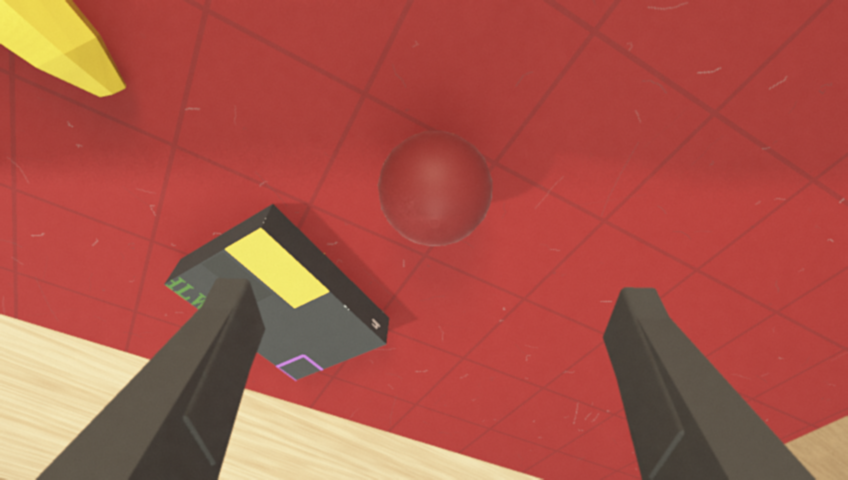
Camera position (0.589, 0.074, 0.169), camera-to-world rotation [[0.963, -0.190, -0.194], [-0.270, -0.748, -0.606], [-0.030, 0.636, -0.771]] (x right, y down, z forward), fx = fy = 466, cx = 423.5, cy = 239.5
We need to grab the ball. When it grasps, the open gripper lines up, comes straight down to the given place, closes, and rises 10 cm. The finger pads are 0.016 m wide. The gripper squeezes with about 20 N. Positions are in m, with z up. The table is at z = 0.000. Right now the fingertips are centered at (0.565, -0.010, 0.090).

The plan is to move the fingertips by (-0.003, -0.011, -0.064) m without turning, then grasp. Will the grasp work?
Yes
